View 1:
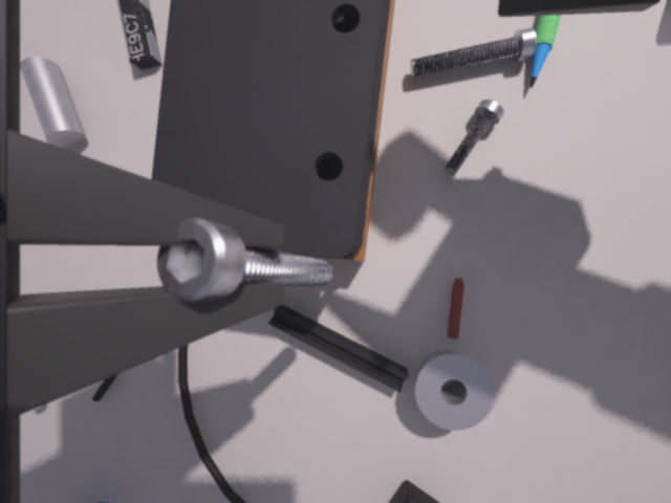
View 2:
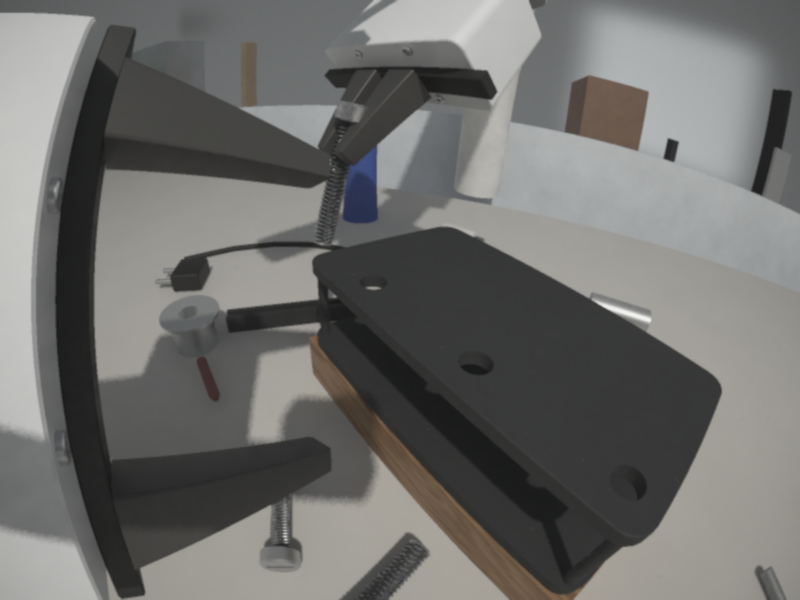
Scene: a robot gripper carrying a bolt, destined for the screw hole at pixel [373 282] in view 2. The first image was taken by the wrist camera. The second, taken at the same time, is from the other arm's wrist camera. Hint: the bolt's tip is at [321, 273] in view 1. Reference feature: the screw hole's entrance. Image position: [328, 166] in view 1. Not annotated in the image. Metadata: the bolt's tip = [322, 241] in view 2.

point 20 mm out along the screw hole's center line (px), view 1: [318, 149]
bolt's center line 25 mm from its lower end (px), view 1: [291, 269]
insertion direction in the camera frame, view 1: [0.11, 0.00, 0.99]
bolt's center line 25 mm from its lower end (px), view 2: [333, 192]
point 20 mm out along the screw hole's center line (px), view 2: [374, 236]
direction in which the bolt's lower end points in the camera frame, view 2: [-0.27, 0.84, 0.46]
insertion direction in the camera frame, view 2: [-0.06, 0.85, 0.53]
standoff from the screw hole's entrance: 2.6 mm
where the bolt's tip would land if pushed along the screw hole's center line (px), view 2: [322, 246]
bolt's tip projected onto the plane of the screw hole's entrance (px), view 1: [322, 272]
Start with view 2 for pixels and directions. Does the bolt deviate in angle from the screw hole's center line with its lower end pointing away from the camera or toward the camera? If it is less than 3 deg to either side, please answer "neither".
neither
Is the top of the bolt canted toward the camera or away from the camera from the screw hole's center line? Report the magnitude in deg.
away, 2 deg
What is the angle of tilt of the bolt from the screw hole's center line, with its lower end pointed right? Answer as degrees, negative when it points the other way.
-13
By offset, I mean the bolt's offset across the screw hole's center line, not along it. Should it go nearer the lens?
Yes
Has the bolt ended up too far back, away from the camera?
Yes
